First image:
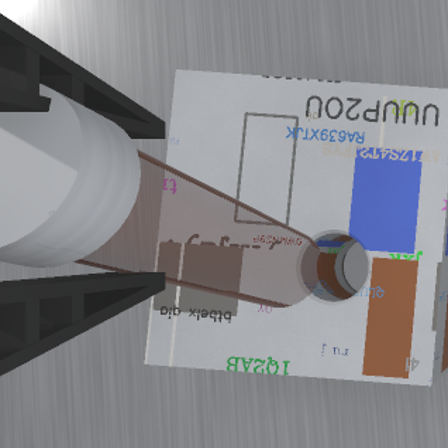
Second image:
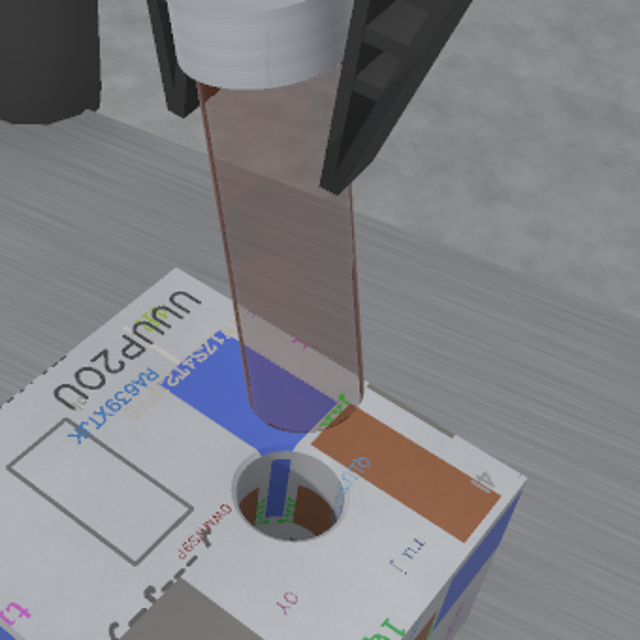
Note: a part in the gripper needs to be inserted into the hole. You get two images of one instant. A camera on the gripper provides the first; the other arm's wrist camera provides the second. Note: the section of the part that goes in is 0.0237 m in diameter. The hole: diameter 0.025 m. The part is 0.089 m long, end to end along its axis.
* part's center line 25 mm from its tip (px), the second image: [295, 300]
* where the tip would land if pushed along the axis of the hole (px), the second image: [291, 491]

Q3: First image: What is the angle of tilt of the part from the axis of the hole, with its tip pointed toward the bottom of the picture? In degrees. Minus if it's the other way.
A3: +11

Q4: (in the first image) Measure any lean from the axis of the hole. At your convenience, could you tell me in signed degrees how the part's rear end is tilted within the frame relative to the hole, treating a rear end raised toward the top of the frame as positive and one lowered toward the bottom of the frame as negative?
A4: +11°

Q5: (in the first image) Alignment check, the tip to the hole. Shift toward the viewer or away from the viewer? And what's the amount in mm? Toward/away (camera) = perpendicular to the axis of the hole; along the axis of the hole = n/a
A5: 0 mm
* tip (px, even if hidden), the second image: [306, 394]
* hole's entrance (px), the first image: [333, 267]

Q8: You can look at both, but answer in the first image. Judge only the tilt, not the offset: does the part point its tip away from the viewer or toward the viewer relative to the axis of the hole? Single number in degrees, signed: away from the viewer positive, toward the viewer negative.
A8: -1
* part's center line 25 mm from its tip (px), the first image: [236, 251]
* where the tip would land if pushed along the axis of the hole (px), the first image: [333, 267]
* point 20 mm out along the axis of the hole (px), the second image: [298, 437]
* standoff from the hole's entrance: 35 mm
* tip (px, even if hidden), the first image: [285, 269]
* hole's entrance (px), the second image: [290, 491]
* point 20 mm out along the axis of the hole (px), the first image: [307, 268]

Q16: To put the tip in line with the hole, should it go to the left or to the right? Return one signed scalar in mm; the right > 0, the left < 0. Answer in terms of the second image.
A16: 0

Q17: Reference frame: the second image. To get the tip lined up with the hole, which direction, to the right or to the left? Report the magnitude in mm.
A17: 0 mm
